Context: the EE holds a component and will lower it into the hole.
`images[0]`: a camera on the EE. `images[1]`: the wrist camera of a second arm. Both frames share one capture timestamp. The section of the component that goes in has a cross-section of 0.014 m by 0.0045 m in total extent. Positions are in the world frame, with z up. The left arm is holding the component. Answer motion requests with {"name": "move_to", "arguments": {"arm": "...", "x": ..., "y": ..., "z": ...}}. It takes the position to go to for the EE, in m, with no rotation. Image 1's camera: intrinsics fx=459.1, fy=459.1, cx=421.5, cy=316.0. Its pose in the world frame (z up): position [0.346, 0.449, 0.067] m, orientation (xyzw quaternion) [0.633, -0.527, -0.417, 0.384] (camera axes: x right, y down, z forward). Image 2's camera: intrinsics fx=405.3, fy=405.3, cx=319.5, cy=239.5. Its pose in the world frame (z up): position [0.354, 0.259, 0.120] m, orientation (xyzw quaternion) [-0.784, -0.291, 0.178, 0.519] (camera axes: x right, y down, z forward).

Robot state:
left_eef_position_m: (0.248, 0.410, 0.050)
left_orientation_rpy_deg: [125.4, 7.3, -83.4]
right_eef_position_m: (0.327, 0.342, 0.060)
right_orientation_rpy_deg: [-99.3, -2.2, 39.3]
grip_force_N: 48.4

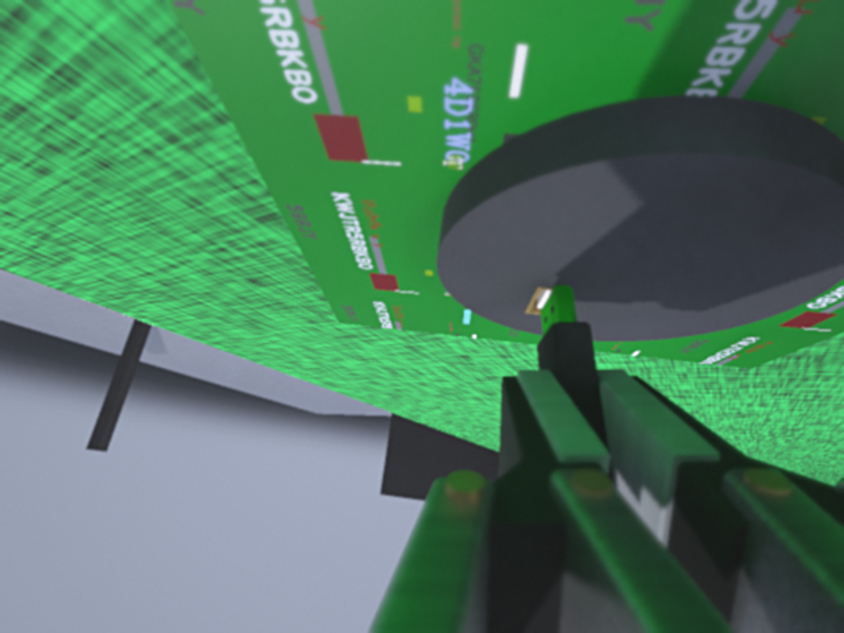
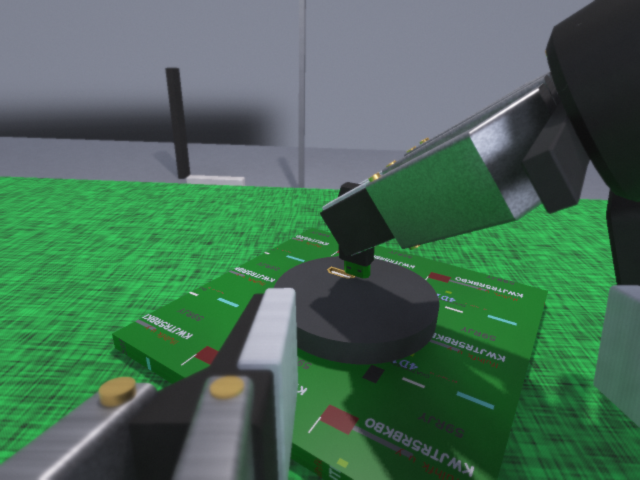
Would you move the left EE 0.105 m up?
{"name": "move_to", "arguments": {"arm": "left", "x": 0.248, "y": 0.410, "z": 0.155}}
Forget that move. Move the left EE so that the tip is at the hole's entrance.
{"name": "move_to", "arguments": {"arm": "left", "x": 0.238, "y": 0.410, "z": 0.047}}
